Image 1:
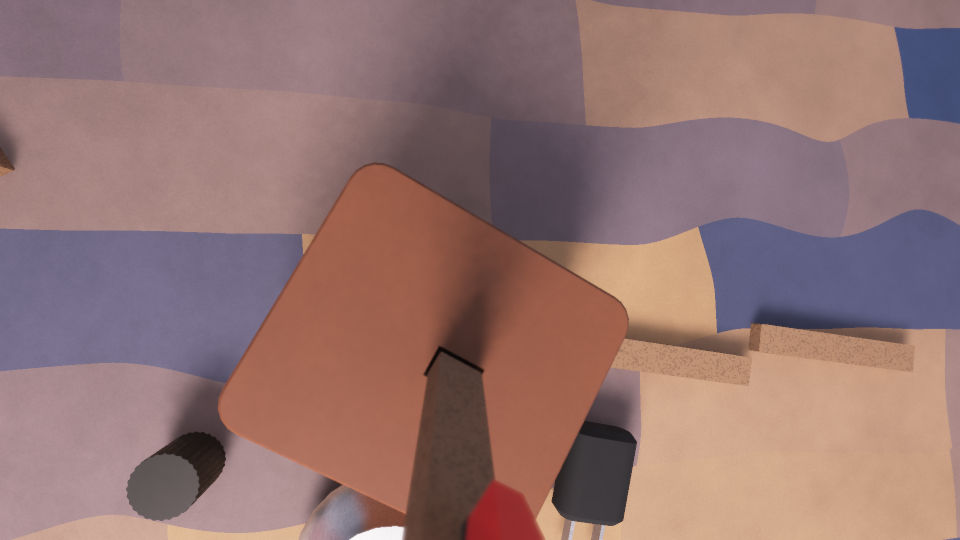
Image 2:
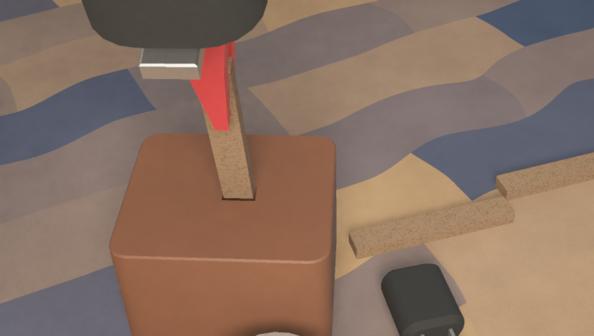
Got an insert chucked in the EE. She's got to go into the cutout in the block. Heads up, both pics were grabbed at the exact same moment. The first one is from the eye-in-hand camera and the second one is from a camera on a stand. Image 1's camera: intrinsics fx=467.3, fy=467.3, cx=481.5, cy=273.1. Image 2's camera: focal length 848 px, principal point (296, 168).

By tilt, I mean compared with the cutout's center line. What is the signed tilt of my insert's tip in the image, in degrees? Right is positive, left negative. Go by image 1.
8°
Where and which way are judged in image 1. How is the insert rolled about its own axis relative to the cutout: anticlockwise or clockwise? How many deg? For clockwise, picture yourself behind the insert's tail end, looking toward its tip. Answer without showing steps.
0 deg
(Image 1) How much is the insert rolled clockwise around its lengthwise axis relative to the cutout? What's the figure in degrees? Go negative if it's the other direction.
0
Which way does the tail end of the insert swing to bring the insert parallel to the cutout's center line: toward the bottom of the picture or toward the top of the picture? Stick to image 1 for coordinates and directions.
up
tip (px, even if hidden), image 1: (454, 372)
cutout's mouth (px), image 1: (454, 372)
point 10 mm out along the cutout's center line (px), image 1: (459, 379)
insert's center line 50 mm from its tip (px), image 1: (452, 496)
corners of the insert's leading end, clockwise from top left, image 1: (441, 352), (479, 373), (468, 391), (430, 372)
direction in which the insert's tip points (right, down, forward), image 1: [-0.05, -0.19, 0.98]
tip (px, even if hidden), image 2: (239, 191)
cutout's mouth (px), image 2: (239, 193)
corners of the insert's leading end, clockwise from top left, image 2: (226, 185), (253, 185), (252, 198), (225, 197)
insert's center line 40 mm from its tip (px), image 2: (228, 137)
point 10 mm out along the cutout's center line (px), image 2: (237, 175)
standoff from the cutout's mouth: 1.0 mm
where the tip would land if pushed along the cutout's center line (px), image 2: (239, 193)
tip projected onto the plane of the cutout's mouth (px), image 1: (454, 372)
